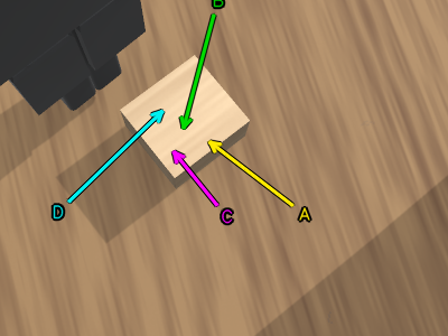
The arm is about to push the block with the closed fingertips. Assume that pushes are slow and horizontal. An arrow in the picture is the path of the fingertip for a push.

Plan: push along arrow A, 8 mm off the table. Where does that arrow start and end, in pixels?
From (292, 205) to (210, 142)

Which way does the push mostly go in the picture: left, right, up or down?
left

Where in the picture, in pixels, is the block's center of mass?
(185, 123)

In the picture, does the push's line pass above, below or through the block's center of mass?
Through it

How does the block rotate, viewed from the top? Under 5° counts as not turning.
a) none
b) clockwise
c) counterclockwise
a
